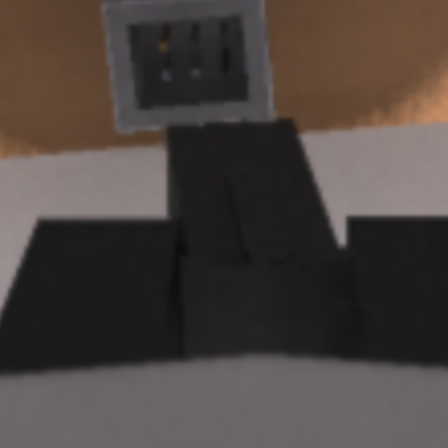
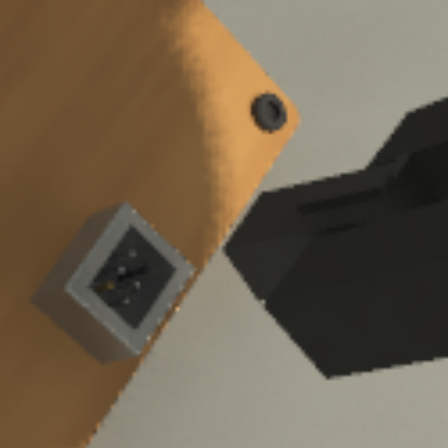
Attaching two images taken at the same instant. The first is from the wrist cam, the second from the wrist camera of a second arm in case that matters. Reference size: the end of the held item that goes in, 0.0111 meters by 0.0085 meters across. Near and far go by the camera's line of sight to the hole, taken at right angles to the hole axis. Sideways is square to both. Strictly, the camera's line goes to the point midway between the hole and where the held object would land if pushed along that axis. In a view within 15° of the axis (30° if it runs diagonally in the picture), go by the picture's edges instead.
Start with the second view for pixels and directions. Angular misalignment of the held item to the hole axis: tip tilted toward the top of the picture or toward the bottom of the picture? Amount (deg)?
up, 4°
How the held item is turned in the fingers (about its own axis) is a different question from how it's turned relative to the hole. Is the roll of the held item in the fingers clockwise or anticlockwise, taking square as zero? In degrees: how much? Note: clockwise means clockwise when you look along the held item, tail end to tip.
clockwise, 1°
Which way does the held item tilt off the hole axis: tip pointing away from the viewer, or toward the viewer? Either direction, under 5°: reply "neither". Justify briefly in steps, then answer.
Tip at (257, 247)
10 mm back along its center line: (316, 235)
If it were straight, that would be at (304, 232)
The difference has a component of 12.1 px away from the viewer
At about 6.33 px/mm, that's 12.1 / 6.33 = 1.9 mm
Its tail end leans asin(1.9 / 10) = 11° that way, so its tip points toward the viewer
Answer: toward
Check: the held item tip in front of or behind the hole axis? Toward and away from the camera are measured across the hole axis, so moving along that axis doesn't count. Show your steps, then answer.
The second view: tip at (257, 247), hole at (133, 277)
The first view: tip at (229, 164), hole at (188, 62)
Let g be the gap along the axis, d the offset away from the second view's camera, and s the offset downward in the second view
s ≈ 1.1 mm
In the second view it looks 16.2 mm out along the axis: 0.52 g + 0.85 d = 16.2
In the first view it looks 5.0 mm across the axis (right is positive): 0.95 d - 0.3 s = 5.0
Solving: g = 22.0 mm, d = 5.6 mm
Answer: behind
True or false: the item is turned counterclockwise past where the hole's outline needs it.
False
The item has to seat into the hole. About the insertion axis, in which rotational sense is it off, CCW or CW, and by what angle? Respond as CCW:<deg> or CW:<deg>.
CW:4
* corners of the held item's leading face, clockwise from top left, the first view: (165, 123), (292, 116), (291, 203), (167, 210)
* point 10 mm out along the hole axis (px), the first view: (184, 89)
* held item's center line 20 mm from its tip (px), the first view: (260, 285)
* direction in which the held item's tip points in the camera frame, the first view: [-0.10, -0.41, 0.91]
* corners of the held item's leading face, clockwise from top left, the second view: (258, 193), (293, 244), (256, 301), (219, 249)
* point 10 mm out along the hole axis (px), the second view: (171, 265)
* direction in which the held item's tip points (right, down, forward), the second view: [-0.79, 0.02, 0.61]
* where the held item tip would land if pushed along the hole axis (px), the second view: (168, 275)
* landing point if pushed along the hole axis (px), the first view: (233, 96)
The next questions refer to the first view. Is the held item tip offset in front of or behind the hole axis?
behind
